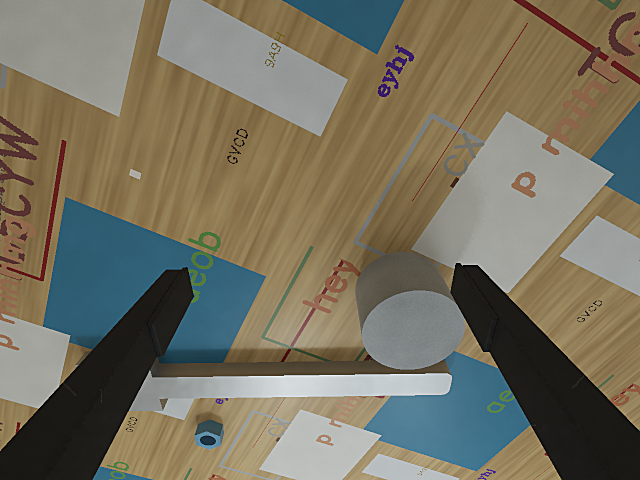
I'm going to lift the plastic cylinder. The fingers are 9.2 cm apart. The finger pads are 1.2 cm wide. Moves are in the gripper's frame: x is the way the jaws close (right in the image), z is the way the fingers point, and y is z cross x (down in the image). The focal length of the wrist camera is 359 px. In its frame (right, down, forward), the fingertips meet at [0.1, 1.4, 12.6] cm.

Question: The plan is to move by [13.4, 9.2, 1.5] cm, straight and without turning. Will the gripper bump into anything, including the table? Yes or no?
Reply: No

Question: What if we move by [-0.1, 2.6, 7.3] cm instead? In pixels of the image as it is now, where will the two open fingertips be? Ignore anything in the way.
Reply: [238, 247] and [401, 245]

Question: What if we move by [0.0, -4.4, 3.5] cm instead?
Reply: [199, 132] and [439, 128]
